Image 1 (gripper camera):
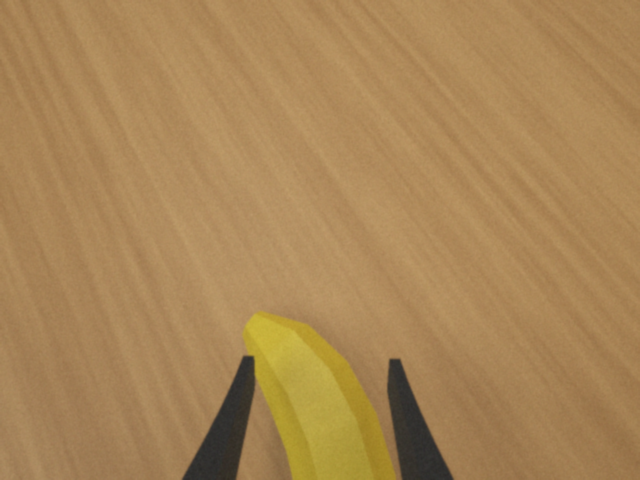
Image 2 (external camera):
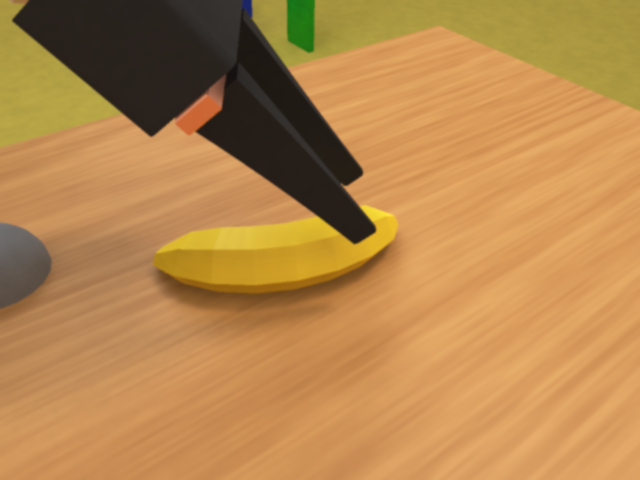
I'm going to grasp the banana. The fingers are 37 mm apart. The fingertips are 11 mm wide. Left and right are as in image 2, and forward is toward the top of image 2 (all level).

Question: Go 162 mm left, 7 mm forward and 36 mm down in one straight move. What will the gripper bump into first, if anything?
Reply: The banana
